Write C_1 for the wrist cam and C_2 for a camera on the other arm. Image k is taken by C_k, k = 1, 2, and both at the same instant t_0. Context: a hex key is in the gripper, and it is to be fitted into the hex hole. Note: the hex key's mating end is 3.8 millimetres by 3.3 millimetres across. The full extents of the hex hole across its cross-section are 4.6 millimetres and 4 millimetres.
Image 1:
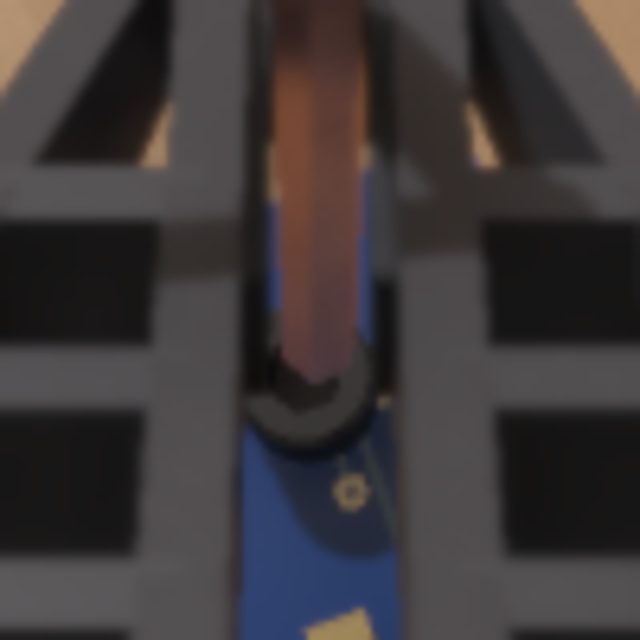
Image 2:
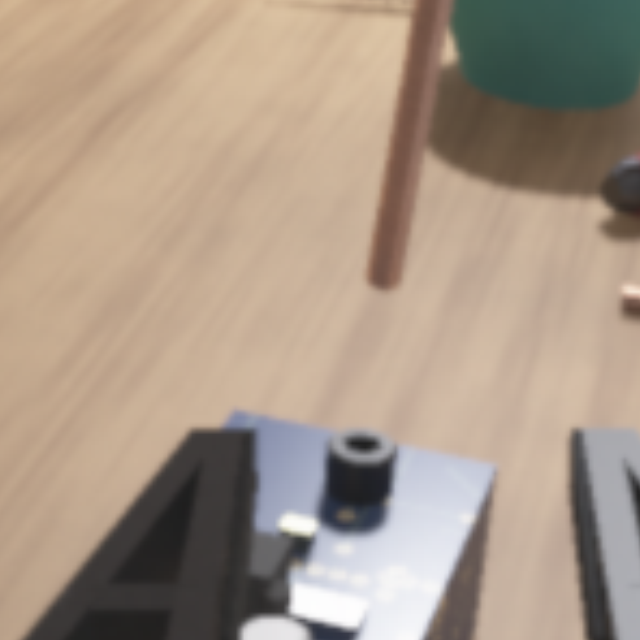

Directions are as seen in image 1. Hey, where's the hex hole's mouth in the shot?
(303,373)

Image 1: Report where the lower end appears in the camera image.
(319,347)

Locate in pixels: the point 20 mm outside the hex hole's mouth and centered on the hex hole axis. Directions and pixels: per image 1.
(276,297)

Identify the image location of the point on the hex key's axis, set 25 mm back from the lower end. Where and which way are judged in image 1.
(319,212)

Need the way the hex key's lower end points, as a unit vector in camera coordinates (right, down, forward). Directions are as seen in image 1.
[0.00, 0.43, 0.90]

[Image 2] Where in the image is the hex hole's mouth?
(362,444)

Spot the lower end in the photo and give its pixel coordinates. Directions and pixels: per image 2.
(382,284)

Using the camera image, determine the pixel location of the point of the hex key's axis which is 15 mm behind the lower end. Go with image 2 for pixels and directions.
(406,150)

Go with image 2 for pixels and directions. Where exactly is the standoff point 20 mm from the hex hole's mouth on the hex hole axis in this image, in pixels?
(378,278)

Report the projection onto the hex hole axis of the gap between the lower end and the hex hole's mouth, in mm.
21.1 mm

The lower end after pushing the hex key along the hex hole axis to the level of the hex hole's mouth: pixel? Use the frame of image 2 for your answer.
(364,461)

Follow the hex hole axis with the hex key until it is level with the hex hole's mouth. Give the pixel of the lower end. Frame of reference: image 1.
(344,423)

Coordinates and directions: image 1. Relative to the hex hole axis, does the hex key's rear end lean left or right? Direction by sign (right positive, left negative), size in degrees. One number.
+4

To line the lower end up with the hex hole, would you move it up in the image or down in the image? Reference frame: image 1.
up

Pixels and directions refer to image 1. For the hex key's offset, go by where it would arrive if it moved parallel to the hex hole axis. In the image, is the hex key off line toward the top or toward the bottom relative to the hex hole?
Toward the bottom

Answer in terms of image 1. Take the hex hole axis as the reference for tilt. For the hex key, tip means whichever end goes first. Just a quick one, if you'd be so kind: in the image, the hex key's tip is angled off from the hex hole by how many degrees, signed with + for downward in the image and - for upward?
+2°

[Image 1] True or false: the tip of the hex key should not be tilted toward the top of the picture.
False

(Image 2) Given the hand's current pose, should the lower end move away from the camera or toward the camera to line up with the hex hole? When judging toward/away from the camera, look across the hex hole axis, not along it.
away
